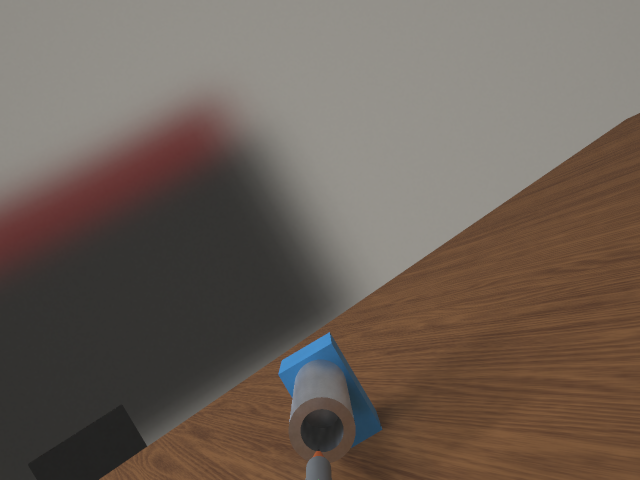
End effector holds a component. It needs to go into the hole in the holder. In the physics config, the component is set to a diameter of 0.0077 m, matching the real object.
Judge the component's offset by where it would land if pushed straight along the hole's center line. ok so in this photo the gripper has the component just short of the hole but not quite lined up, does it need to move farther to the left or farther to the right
farther to the right
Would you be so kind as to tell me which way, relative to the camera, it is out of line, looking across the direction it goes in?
Away from the camera
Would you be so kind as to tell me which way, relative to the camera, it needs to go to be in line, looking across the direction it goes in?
Toward the camera
